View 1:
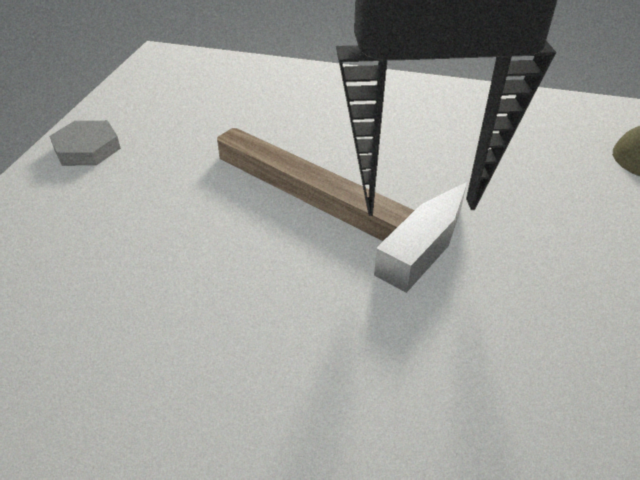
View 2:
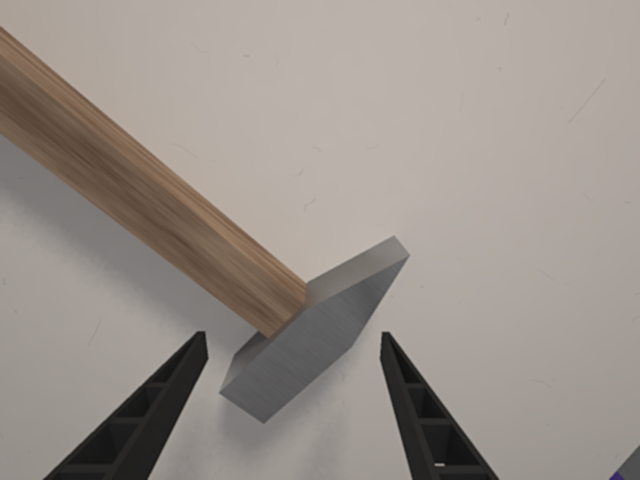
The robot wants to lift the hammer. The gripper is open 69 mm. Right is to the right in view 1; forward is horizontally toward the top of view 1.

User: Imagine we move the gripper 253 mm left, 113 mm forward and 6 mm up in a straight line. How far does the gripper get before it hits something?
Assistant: All the way
